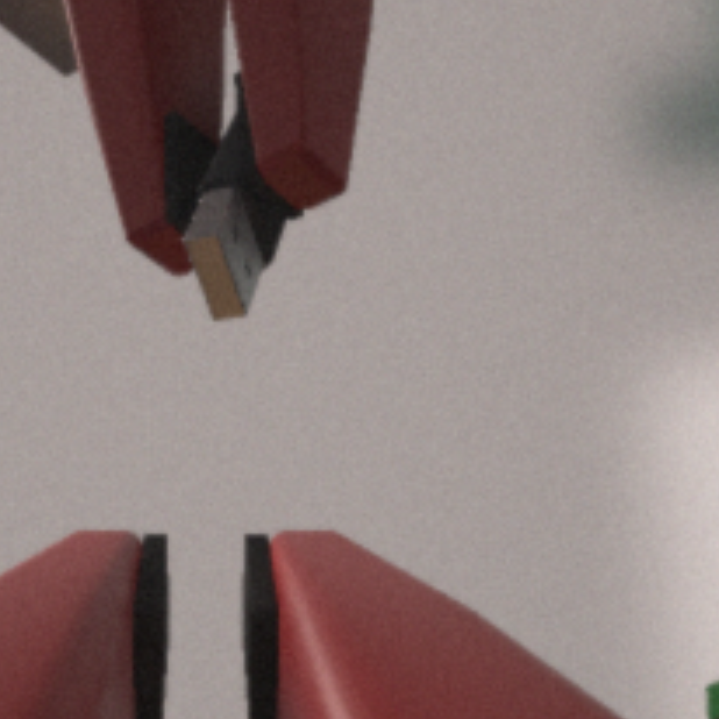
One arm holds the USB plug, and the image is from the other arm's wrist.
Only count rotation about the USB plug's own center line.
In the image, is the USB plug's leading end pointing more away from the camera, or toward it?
toward
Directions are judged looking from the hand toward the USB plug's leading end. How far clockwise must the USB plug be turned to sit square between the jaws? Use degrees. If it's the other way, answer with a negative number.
18
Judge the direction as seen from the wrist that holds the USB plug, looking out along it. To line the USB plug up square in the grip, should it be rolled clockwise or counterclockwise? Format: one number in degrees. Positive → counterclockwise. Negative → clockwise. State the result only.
-18
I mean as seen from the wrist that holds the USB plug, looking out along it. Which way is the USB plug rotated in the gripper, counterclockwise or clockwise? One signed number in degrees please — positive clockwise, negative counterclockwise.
-18
